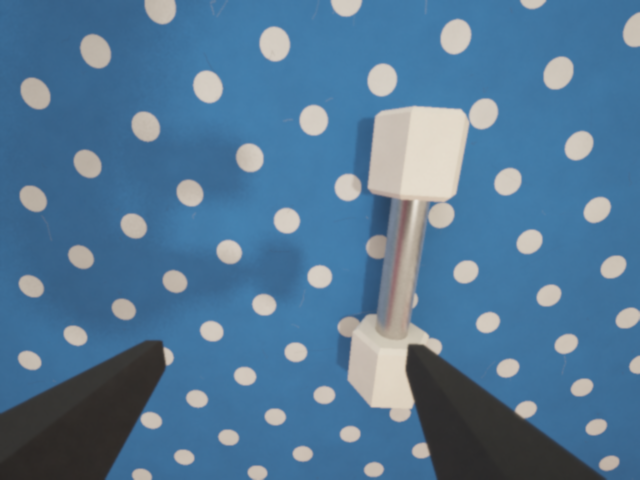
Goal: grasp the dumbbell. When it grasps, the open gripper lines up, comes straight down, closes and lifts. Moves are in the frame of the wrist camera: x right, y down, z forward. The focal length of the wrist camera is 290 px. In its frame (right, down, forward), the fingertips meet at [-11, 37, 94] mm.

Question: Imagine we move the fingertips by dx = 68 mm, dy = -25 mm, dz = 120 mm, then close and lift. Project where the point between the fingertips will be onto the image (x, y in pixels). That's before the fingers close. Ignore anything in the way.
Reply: [396, 256]

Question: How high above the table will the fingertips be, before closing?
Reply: 11 mm

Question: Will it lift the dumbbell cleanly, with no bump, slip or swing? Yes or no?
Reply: Yes
